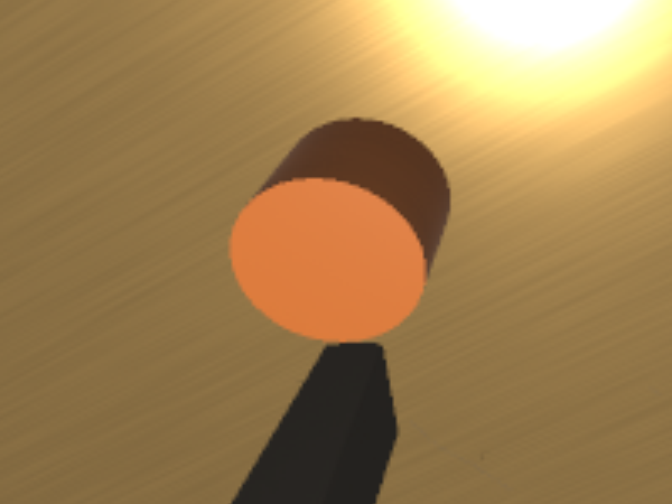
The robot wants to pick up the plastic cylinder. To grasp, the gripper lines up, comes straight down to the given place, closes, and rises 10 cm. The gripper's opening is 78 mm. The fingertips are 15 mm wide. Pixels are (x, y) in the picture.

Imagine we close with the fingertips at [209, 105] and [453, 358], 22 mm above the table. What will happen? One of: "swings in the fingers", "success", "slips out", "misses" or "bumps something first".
success
